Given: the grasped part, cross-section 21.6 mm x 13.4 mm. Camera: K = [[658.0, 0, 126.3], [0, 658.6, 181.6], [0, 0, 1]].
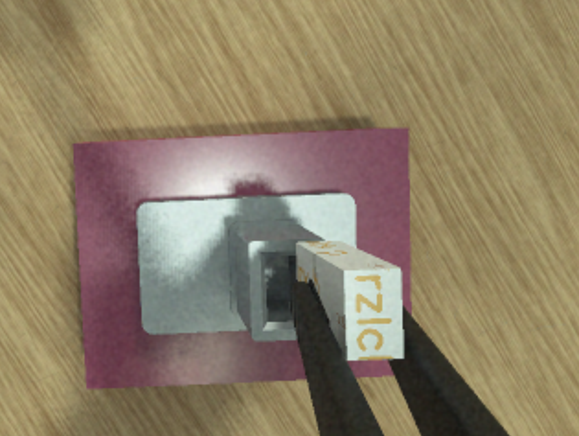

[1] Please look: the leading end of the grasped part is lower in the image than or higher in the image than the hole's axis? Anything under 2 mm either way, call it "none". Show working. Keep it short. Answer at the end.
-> Tip at (318, 275), hole at (288, 290)
Gap along the axis ≈ 10.9 mm
Pushed straight in, it lands at (309, 268)
Its miss has a component of 21.7 px toward the top of the picture
Scale that way ≈ 3.0 px/mm
Offset = 21.7 / 3.0 = 7.2 mm
Answer: Higher
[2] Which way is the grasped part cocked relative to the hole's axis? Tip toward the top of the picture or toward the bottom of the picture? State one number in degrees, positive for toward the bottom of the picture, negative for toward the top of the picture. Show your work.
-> Tip at (318, 275)
50 mm back along its center line: (373, 314)
If it were straight, that would be at (377, 322)
The difference has a component of 7.8 px toward the top of the picture
At about 4.15 px/mm, that's 7.8 / 4.15 = 1.9 mm
Its rear end leans asin(1.9 / 50) = 2° that way, so its tip points toward the bottom of the picture
Answer: 2
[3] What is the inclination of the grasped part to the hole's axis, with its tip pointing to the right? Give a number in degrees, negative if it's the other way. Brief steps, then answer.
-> Tip at (318, 275)
50 mm back along its center line: (373, 314)
If it were straight, that would be at (377, 322)
The difference has a component of 4.0 px to the left
At about 4.25 px/mm, that's 4.0 / 4.25 = 0.9 mm
Its rear end leans asin(0.9 / 50) = 1° that way, so its tip points to the right
Answer: 1
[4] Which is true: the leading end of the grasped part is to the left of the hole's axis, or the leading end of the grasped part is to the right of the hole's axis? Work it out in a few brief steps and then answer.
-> Tip at (318, 275), hole at (288, 290)
Gap along the axis ≈ 10.9 mm
Pushed straight in, it lands at (309, 268)
Its miss has a component of 20.1 px to the right
Scale that way ≈ 3.05 px/mm
Offset = 20.1 / 3.05 = 6.6 mm
Answer: Right
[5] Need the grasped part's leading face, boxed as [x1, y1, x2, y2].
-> [295, 240, 341, 310]
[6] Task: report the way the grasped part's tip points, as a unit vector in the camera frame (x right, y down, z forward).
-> [0.03, -0.04, 1.00]
